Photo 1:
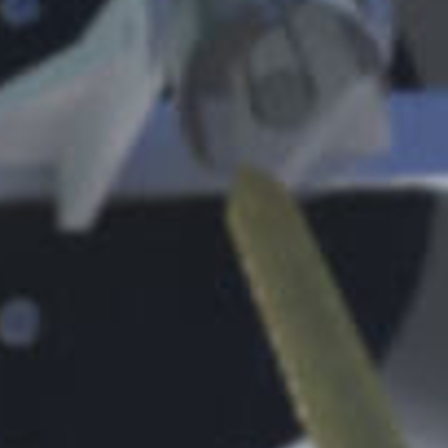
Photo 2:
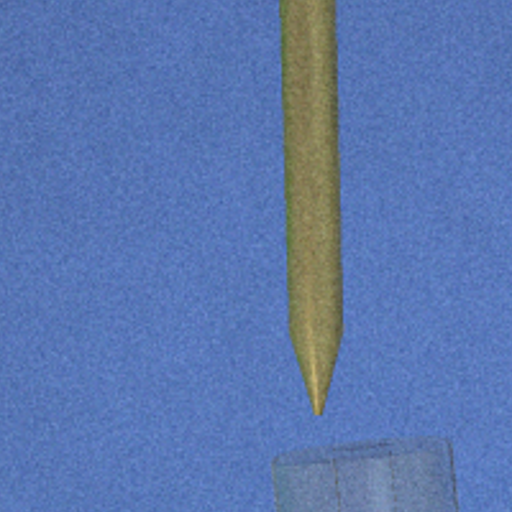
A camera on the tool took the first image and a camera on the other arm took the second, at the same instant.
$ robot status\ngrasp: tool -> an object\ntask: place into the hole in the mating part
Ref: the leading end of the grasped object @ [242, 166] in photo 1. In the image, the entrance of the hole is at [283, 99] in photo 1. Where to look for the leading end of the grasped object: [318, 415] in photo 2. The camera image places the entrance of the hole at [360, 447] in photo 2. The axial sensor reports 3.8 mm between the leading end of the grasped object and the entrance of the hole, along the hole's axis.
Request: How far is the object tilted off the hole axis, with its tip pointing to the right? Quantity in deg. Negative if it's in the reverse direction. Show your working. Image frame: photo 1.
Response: Tip at [242, 166]
30 mm back along its center line: [330, 375]
If it were straight, that would be at [288, 375]
The difference has a component of 40.5 px to the right
At about 16.28 px/mm, that's 40.5 / 16.28 = 2.5 mm
Its rear end leans asin(2.5 / 30) = 5° that way, so its tip points to the left
So: -5

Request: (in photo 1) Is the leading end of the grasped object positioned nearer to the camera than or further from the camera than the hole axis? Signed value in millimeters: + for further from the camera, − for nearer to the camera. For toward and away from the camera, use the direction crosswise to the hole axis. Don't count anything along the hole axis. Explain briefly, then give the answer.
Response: Photo 1: tip at [242, 166], hole at [283, 99]
Photo 2: tip at [318, 415], hole at [360, 447]
Let g be the gap along the axis, d the offset away from photo 1's camera, and s the offset to the right in photo 1
s ≈ -4.6 mm
In photo 1 it looks 3.8 mm out along the axis: 0.39 g + 0.92 d + 0.04 s = 3.8
In photo 2 it looks 3.4 mm out along the axis: 1.0 g - 0.08 d + 0.02 s = 3.4
Solving: g = 3.7 mm, d = 2.8 mm
So: 2.8

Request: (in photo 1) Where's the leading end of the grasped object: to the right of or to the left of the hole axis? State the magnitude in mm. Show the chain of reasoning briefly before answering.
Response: Tip at [242, 166], hole at [283, 99]
Gap along the axis ≈ 3.8 mm
Pushed straight in, it lands at [238, 146]
Its miss has a component of 55.8 px to the left
Scale that way ≈ 12.17 px/mm
Offset = 55.8 / 12.17 = 4.6 mm
So: 4.6 mm left

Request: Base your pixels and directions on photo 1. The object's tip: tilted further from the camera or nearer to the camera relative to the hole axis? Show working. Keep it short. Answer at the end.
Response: Tip at [242, 166]
30 mm back along its center line: [330, 375]
If it were straight, that would be at [288, 375]
The difference has a component of 13.8 px further from the camera
At about 14.96 px/mm, that's 13.8 / 14.96 = 0.9 mm
Its rear end leans asin(0.9 / 30) = 2° that way, so its tip points nearer to the camera
So: nearer
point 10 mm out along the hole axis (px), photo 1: [299, 150]
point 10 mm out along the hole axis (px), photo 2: [349, 344]
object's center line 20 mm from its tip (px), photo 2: [312, 196]
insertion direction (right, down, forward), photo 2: [0.11, 0.99, 0.11]
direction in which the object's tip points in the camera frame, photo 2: [0.02, 0.99, 0.11]
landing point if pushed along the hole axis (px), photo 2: [322, 455]

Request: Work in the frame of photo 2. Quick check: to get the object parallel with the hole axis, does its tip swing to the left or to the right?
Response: right

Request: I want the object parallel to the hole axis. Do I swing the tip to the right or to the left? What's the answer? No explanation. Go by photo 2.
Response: right
